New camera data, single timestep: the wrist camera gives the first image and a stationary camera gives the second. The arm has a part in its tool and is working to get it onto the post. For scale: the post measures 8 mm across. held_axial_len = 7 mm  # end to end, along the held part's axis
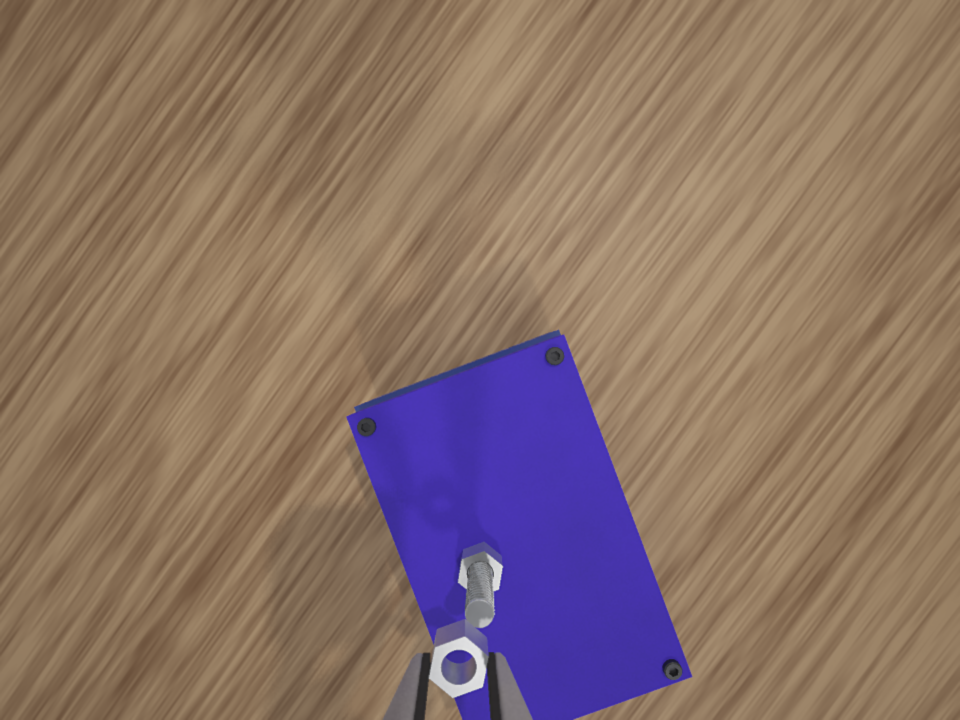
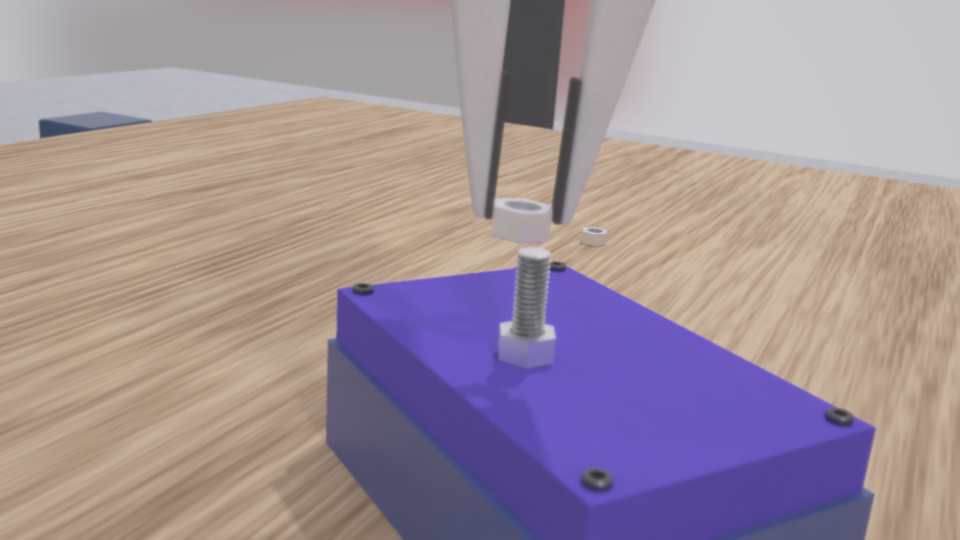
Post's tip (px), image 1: (479, 614)
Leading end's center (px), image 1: (459, 646)
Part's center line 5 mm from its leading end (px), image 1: (458, 661)
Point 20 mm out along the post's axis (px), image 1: (478, 672)
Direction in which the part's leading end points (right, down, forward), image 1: [-0.04, -0.02, 1.00]
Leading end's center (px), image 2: (519, 235)
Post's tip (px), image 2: (534, 252)
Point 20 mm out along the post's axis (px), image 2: (542, 167)
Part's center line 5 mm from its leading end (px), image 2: (522, 213)
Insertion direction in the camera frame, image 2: [-0.07, 0.95, 0.31]
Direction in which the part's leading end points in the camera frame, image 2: [-0.12, 0.95, 0.30]
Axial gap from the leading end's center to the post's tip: 5.4 mm
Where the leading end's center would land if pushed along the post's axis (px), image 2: (517, 258)
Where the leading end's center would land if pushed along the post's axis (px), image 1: (460, 632)
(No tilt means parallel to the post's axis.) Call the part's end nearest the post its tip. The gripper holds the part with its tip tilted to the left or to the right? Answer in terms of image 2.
The tip is tilted to the left.
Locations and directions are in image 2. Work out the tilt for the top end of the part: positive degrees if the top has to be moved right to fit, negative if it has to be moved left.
-3°
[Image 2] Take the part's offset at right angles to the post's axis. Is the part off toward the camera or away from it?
toward
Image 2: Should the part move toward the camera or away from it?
away
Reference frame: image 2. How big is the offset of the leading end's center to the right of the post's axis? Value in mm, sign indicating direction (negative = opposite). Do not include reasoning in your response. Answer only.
-3.8
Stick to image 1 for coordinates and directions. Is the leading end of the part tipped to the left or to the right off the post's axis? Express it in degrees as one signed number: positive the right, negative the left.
-3
